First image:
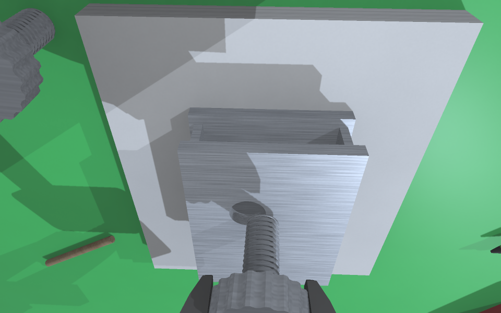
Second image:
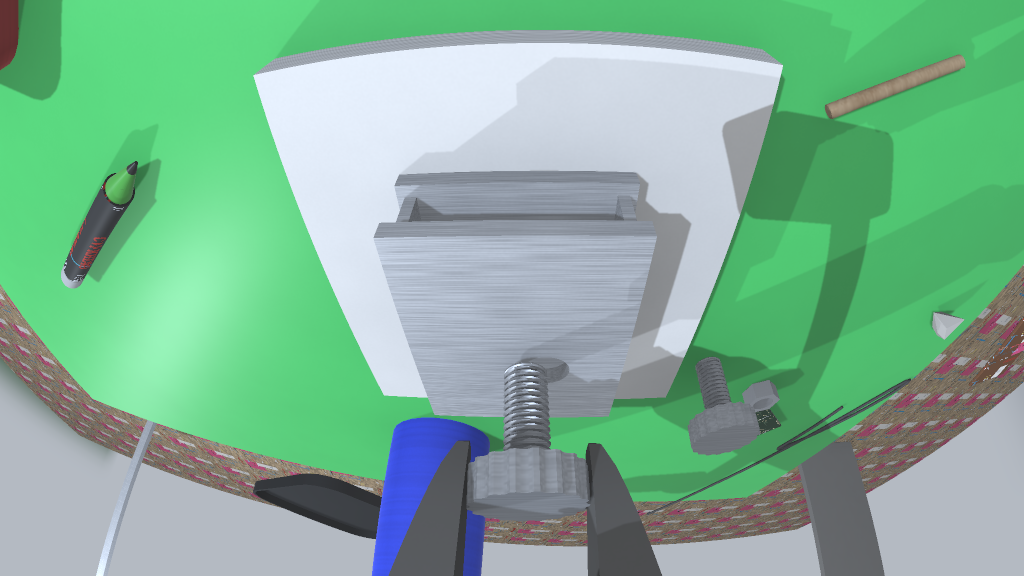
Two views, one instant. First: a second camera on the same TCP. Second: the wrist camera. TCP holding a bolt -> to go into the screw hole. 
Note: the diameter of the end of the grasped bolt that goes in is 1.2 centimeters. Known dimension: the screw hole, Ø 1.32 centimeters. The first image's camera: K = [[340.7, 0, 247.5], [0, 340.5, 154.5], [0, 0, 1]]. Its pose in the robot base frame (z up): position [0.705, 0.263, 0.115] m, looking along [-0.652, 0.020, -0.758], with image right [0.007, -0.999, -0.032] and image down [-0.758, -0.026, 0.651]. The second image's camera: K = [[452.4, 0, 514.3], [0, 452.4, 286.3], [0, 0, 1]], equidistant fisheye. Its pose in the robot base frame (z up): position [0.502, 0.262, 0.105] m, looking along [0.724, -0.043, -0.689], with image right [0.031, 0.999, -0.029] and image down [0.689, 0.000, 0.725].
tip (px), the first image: [262, 224]
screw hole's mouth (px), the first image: [247, 213]
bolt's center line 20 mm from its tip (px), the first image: [260, 274]
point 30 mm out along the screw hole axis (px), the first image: [244, 293]
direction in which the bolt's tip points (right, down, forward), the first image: [0.07, -0.63, 0.77]
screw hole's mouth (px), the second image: [545, 370]
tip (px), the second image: [525, 372]
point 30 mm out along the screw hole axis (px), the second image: [546, 472]
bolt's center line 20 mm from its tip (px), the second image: [527, 440]
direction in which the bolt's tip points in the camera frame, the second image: [-0.01, -0.74, 0.67]
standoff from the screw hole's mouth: 2.4 mm
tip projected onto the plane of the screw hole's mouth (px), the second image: [525, 365]
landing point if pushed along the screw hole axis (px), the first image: [262, 218]

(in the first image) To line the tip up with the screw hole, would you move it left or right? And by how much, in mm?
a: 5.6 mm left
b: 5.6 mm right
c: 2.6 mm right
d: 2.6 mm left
a

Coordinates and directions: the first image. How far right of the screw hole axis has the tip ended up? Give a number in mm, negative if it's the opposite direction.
5.6

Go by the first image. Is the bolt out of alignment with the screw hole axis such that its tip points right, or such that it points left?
right

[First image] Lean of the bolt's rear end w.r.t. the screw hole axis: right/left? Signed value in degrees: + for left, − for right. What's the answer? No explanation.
2.0

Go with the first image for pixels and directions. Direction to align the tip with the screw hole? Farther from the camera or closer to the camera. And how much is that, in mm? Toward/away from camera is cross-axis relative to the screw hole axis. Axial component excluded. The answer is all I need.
2.7 mm closer

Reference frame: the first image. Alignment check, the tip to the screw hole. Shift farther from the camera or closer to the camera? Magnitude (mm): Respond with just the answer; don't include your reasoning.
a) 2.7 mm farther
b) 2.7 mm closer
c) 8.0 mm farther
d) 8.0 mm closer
b
